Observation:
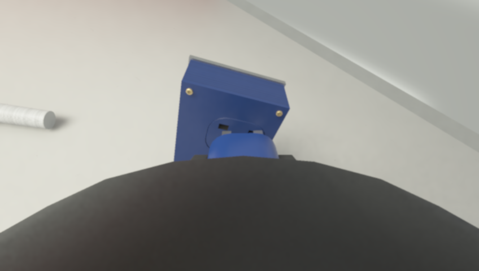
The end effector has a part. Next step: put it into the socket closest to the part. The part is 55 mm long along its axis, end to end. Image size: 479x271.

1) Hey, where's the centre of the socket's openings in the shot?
(234, 139)
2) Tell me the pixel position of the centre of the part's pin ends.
(242, 143)
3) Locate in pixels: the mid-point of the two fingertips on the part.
(243, 167)
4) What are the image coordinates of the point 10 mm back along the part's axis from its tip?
(242, 151)
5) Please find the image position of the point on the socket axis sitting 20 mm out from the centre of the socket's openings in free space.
(234, 159)
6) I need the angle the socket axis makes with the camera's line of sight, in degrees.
45
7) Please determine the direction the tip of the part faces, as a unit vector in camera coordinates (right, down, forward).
[-0.02, -0.52, 0.85]
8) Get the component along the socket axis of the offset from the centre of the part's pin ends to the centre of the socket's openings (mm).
5
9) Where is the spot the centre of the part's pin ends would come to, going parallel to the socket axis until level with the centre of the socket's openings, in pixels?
(242, 139)
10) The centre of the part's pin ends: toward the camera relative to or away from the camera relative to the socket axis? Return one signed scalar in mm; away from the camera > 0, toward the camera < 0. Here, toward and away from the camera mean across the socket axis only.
0
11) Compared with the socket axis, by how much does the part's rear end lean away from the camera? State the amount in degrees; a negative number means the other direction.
-13
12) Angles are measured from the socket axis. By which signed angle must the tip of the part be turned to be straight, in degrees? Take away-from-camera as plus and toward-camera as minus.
-13°
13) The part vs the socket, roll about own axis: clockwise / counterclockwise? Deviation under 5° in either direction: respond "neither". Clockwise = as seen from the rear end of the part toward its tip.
Counterclockwise
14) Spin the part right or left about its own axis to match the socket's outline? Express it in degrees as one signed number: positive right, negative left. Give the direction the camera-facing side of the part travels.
+17
